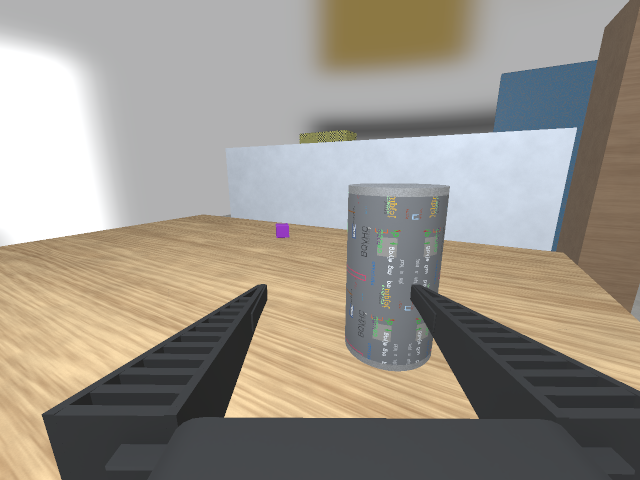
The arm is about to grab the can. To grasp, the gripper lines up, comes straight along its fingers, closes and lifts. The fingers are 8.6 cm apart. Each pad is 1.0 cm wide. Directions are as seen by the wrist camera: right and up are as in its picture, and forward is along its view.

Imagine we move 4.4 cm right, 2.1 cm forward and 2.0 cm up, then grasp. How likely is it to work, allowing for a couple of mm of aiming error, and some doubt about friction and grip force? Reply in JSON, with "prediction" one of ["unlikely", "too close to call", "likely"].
{"prediction": "too close to call"}

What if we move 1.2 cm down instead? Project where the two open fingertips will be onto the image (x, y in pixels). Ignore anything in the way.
(267, 312) and (410, 312)

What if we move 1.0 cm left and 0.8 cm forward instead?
(254, 289) and (391, 289)

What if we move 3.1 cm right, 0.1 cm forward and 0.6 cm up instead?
(319, 281) and (461, 281)
